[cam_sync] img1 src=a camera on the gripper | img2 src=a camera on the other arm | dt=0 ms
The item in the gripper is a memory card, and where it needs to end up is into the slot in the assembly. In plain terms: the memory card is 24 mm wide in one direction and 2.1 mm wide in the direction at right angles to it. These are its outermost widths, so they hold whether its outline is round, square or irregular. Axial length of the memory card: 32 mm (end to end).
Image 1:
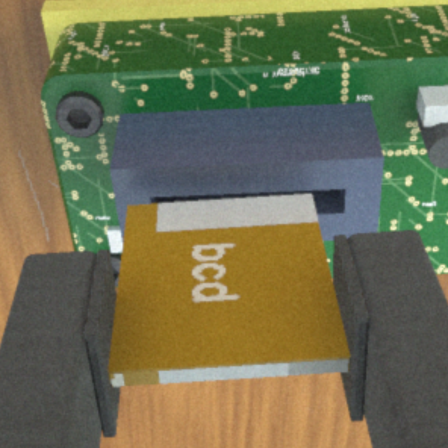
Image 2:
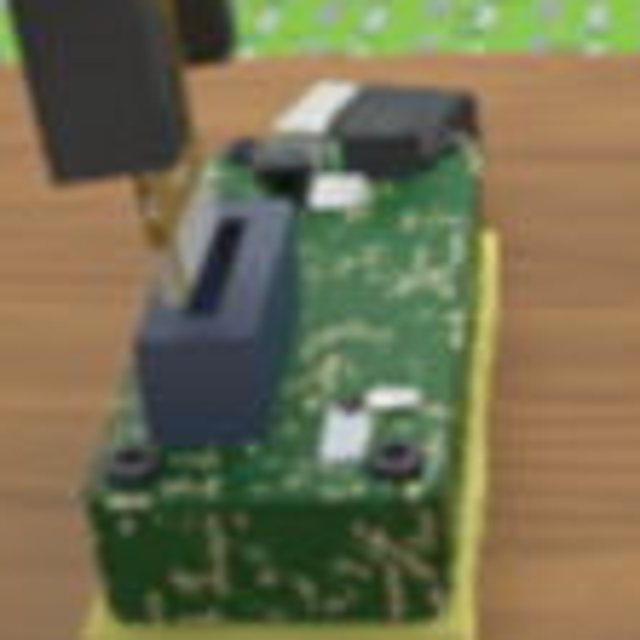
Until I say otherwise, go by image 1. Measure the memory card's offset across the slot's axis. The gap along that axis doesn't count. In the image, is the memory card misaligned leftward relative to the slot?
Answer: Yes

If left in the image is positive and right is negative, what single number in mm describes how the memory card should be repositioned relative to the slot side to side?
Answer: -3.7 mm

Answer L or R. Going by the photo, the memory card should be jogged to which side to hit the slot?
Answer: R

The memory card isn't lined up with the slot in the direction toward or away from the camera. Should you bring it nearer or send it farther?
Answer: Farther

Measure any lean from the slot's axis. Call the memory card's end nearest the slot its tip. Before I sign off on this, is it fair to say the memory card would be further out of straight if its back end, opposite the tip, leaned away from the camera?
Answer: No

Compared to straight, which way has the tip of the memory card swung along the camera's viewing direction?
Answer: Away from the camera

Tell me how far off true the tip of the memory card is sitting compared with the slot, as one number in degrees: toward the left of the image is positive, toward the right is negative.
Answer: 1.9°

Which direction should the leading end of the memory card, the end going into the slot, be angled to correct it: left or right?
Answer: right

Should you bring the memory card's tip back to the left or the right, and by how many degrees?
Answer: The right, 1.9°
